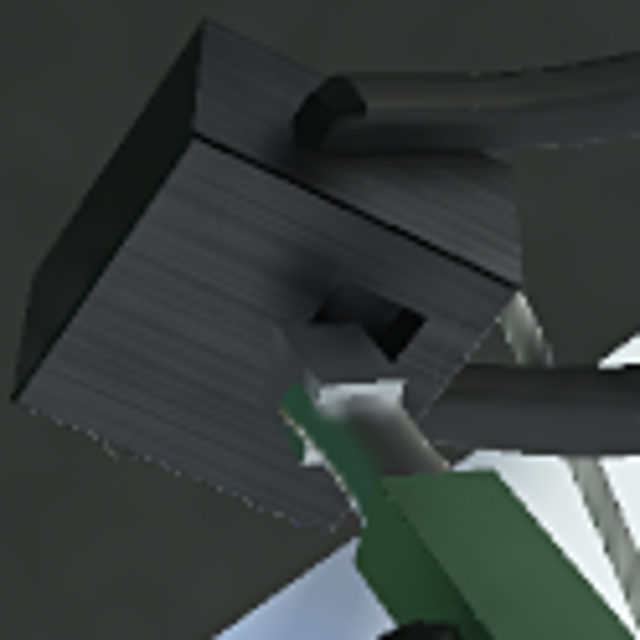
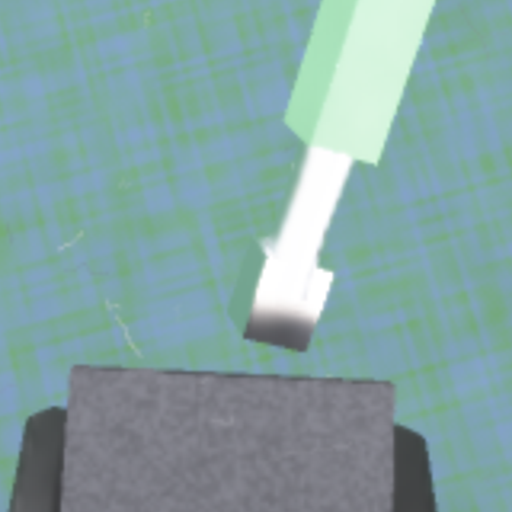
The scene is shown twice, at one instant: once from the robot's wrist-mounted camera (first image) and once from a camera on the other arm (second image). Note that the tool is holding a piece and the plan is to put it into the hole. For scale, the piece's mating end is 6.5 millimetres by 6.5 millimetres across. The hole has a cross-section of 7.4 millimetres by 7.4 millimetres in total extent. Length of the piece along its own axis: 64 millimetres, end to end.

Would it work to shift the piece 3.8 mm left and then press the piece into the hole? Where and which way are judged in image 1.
No. That move goes the wrong way. Swing the piece's tail end 24 deg left and 4 deg away from the camera, pivoting on its leading end. Roll it 16 deg clockwise, as seen from its tail end. Move the piece 3.8 mm right. Then push it straight in.
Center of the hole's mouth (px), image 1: (360, 331)
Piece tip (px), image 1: (307, 361)
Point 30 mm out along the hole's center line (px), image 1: (360, 623)
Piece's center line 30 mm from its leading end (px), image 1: (497, 612)
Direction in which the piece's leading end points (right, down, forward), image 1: [-0.46, -0.42, 0.78]
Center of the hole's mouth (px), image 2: (282, 375)
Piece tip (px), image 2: (265, 333)
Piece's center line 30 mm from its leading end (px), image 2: (364, 36)
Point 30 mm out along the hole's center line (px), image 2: (294, 59)
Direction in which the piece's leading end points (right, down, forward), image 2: [-0.30, 0.94, 0.13]
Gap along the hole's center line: 3.9 mm
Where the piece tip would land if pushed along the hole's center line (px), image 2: (263, 375)
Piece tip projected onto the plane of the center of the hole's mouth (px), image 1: (308, 327)
